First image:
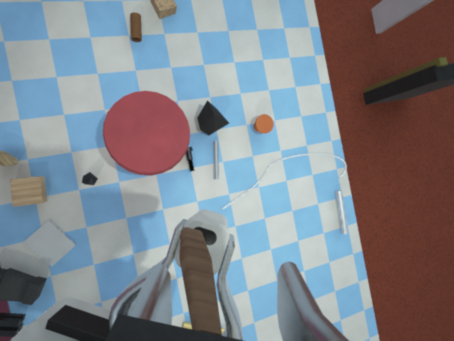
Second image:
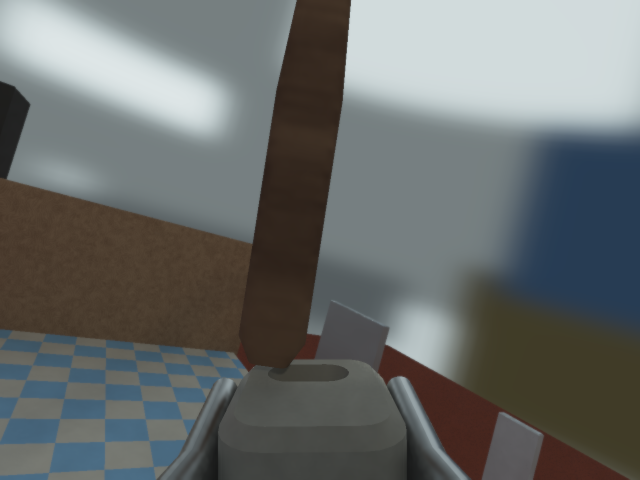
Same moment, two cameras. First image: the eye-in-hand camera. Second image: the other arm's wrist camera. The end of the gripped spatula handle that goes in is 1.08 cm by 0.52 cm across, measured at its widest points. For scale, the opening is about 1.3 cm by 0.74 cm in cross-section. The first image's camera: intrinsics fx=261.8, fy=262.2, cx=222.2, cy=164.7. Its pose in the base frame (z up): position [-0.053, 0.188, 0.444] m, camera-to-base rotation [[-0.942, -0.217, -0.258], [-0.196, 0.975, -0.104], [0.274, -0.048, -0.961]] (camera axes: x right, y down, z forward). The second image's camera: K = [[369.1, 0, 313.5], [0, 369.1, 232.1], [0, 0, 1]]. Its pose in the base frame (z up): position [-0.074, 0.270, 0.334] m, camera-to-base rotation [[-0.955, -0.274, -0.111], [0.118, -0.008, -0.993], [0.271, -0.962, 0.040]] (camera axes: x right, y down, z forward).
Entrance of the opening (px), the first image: [204, 236]
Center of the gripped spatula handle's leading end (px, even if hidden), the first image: [191, 232]
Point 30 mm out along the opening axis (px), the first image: [198, 248]
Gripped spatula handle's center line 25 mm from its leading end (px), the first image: [193, 244]
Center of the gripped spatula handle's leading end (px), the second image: [268, 363]
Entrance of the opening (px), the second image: [308, 372]
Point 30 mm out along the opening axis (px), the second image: [307, 186]
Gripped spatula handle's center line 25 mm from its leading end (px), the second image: [292, 209]
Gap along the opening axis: 1.5 mm
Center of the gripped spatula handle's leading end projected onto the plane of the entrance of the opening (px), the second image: [268, 372]
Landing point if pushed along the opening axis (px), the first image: [191, 231]

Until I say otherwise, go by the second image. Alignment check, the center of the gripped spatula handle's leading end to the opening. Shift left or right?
Right

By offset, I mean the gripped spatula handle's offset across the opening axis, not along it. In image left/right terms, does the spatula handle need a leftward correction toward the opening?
No

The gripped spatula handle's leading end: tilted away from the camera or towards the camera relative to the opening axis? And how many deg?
1° away

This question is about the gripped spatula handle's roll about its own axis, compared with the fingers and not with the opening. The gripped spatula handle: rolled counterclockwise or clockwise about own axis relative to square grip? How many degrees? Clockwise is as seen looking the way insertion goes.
17° clockwise
